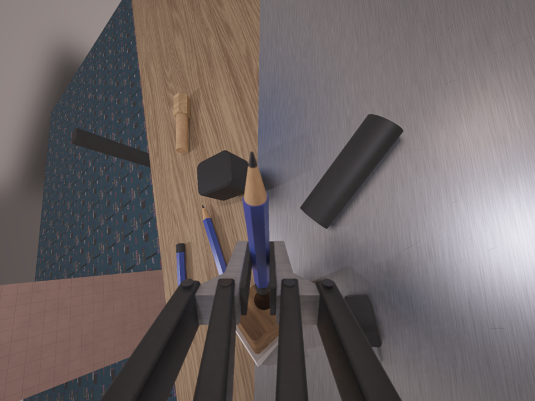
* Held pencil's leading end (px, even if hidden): (262, 287)
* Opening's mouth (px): (264, 299)
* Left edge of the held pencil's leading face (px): (256, 288)
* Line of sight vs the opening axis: 18.5 degrees
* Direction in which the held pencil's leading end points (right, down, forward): [0.02, 0.68, 0.74]
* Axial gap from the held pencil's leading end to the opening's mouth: 7.0 mm
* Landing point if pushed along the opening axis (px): (263, 291)
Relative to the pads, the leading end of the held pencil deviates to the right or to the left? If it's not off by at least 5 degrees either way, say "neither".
neither
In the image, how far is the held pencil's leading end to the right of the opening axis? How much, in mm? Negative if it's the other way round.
-0.5
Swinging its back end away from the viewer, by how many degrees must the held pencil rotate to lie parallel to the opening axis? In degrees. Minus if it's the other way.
-0.1
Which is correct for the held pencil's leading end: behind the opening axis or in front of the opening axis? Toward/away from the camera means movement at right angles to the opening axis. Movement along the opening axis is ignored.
Behind
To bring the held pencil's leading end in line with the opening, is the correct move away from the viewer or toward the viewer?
Toward
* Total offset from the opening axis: 5.4 mm
